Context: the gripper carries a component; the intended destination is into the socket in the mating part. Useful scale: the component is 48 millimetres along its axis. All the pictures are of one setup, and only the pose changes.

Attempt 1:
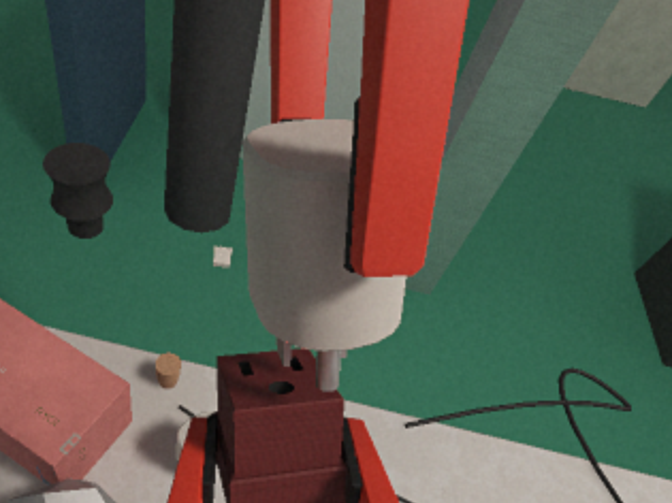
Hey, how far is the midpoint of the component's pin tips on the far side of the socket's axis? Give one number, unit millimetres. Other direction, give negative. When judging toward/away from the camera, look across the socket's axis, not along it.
-12.0
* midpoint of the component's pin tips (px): (318, 368)
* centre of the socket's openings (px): (275, 375)
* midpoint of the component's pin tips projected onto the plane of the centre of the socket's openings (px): (316, 403)
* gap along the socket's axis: 8.6 mm

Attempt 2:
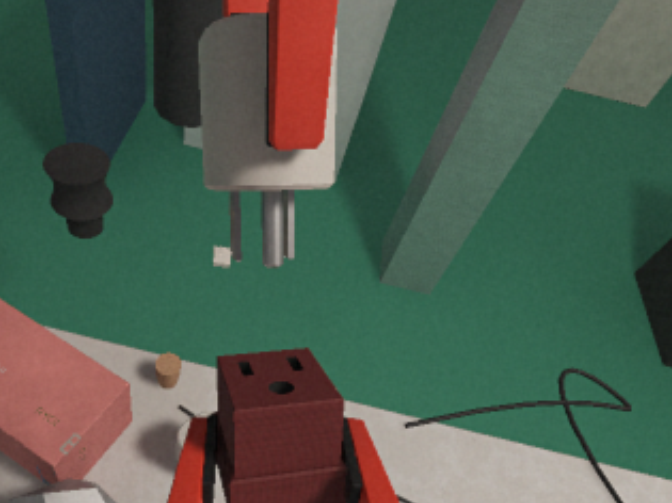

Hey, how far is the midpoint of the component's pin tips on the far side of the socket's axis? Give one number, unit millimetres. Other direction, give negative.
+5.2
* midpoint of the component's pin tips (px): (267, 261)
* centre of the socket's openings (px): (275, 375)
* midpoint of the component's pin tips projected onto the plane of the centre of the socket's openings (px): (266, 365)
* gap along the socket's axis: 27.1 mm

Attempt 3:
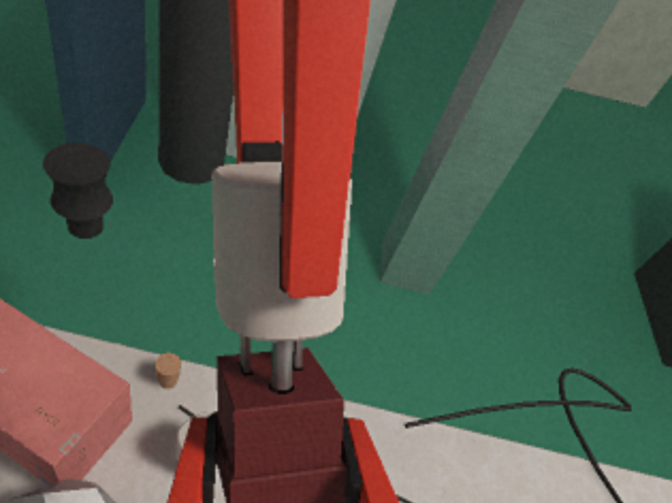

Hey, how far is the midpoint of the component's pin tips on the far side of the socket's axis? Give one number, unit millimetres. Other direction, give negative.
0.0
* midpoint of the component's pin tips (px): (275, 375)
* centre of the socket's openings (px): (275, 375)
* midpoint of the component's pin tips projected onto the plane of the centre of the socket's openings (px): (275, 375)
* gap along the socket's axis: 0.1 mm

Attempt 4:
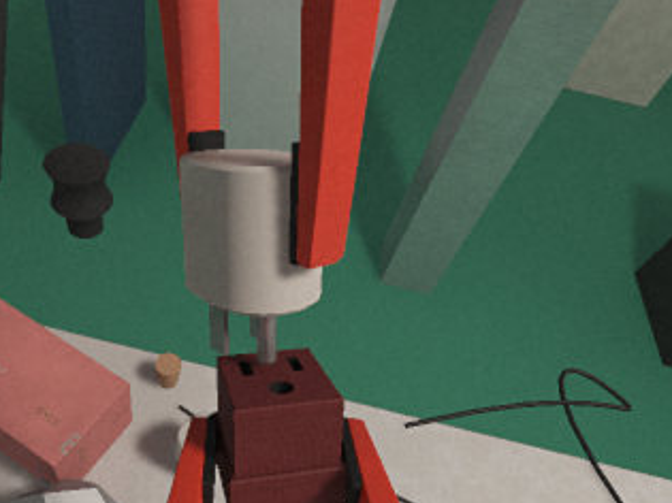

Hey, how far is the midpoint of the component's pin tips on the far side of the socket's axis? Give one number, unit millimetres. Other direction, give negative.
+7.7
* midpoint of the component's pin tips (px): (251, 352)
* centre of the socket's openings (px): (275, 375)
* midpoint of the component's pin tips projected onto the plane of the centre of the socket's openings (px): (251, 360)
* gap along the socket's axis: 2.4 mm

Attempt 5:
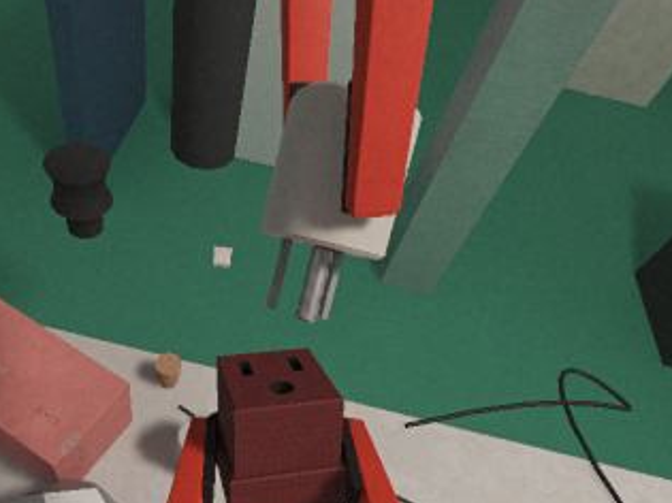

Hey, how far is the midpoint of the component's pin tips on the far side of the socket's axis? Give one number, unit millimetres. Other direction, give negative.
+1.8
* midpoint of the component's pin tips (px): (300, 316)
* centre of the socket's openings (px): (275, 375)
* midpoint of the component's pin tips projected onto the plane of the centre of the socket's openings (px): (298, 372)
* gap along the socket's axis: 15.0 mm

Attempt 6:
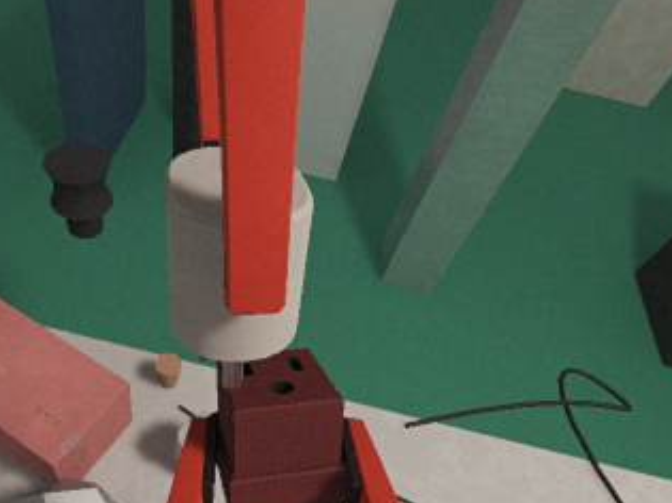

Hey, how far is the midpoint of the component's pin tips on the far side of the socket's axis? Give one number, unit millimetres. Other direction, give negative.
+0.5
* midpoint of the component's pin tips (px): (229, 366)
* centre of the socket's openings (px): (275, 375)
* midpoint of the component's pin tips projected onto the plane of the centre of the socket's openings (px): (229, 374)
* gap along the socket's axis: 2.2 mm

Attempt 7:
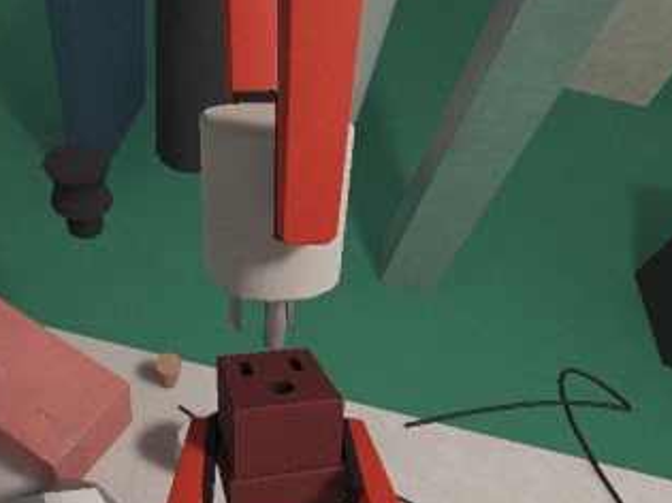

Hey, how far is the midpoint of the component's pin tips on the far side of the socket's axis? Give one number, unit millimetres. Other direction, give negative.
-0.6
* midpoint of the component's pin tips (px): (266, 332)
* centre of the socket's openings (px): (275, 375)
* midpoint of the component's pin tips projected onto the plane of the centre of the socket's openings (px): (266, 376)
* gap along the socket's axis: 11.6 mm

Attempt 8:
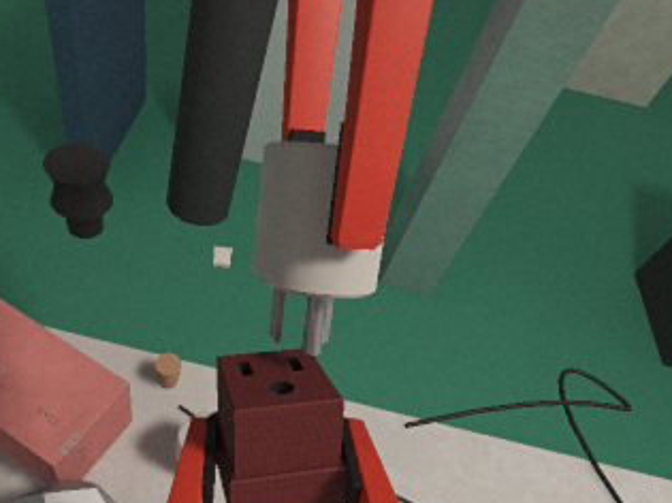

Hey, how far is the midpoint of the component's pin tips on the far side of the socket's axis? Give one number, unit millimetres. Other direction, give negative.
+8.0
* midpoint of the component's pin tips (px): (303, 346)
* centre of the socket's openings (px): (275, 375)
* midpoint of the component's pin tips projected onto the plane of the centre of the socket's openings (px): (303, 361)
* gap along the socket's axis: 4.4 mm
